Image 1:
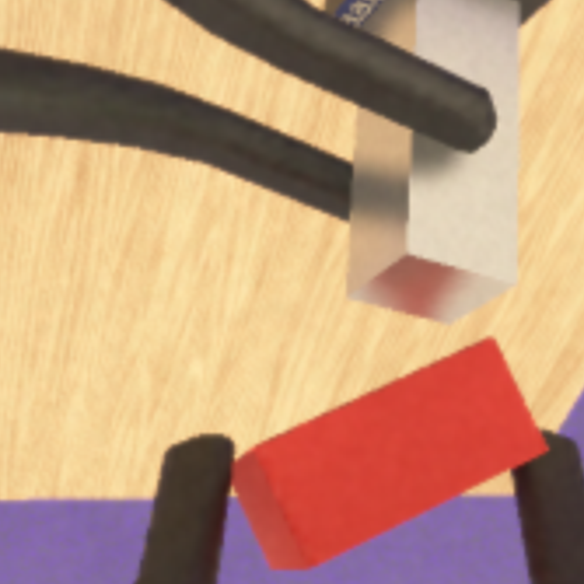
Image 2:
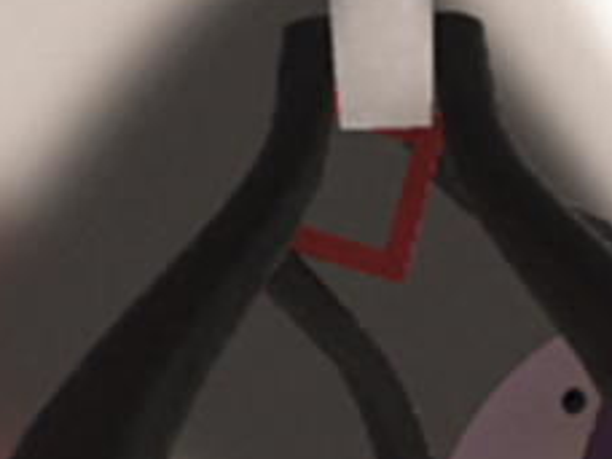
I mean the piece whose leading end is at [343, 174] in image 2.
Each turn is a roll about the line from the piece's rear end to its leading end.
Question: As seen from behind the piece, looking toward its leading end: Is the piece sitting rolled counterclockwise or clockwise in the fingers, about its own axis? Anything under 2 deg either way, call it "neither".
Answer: Clockwise

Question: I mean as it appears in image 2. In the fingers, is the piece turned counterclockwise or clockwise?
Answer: Counterclockwise

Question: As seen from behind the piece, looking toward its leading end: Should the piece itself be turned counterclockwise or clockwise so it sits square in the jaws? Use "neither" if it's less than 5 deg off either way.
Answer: Counterclockwise

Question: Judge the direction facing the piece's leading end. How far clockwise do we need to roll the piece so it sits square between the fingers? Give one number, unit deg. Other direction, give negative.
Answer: +14
